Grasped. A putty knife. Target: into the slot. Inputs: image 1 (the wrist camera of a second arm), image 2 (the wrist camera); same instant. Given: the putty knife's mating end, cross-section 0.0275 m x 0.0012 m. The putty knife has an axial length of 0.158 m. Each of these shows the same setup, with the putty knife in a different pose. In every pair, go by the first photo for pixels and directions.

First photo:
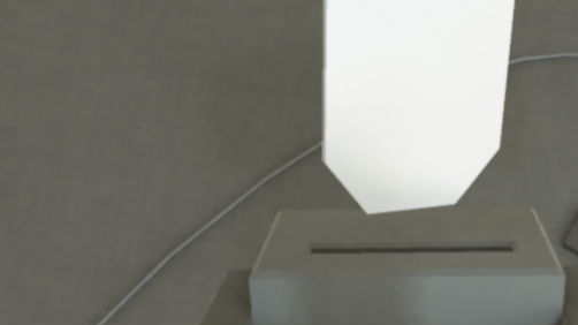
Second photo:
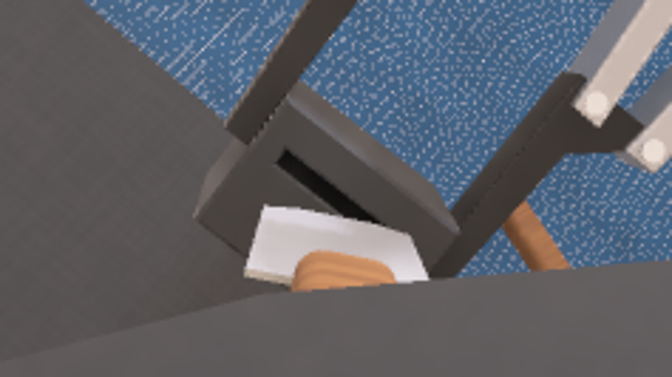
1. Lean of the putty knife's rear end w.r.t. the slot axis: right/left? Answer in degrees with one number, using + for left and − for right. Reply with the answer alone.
-4
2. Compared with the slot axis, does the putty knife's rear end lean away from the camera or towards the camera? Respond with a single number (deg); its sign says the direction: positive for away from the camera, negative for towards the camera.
-2
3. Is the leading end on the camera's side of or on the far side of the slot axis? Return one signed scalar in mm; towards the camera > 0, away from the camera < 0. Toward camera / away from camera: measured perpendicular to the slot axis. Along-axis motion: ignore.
-2.0
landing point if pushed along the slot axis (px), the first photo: (411, 242)
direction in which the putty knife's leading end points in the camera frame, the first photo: [-0.05, 0.89, 0.45]

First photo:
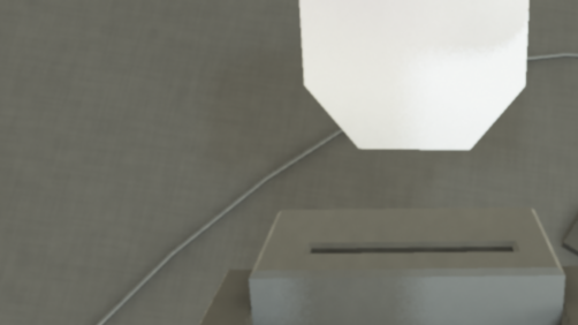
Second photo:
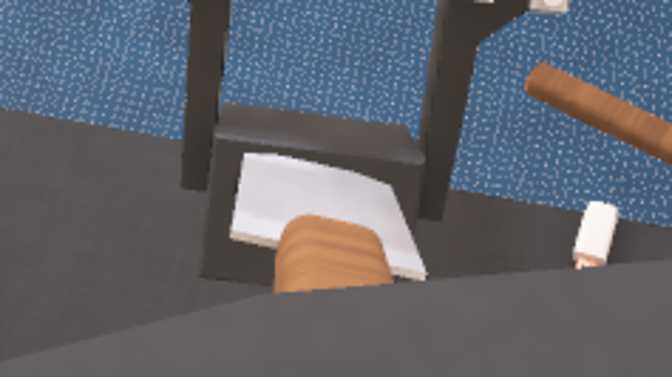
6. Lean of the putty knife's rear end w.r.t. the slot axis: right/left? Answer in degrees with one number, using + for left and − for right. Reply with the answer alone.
0
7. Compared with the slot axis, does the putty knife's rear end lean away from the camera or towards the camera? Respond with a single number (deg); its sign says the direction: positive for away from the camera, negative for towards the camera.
0
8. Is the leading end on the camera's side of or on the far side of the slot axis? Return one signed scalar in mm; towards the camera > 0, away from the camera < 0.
9.0
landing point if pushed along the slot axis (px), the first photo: (414, 268)
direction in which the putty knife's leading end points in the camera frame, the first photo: [0.01, 0.91, 0.42]

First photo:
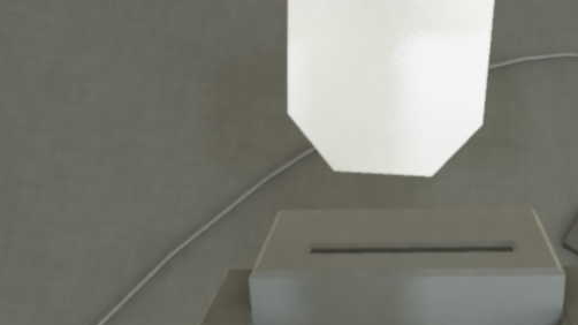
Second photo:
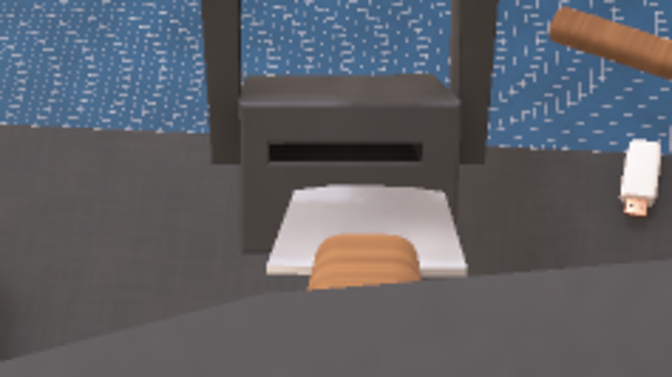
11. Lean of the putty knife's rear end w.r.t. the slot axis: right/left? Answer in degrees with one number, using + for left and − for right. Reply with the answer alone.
-4
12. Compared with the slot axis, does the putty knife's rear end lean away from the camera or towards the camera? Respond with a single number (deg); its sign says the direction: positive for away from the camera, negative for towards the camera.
-2
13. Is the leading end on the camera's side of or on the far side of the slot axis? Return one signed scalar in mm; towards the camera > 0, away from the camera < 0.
-5.0
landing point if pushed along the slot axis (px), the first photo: (384, 236)
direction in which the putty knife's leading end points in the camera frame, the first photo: [-0.06, 0.89, 0.44]
